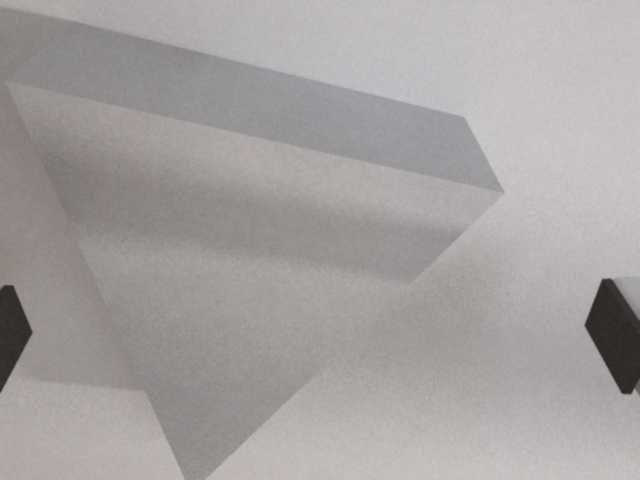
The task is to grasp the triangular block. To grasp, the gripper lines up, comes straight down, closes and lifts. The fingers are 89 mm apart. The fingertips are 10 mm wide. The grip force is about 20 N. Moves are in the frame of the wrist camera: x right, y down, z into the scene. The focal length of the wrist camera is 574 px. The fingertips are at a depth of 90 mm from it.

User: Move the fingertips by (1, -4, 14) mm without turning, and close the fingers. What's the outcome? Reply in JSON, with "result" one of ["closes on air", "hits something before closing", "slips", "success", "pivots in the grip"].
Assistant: {"result": "success"}
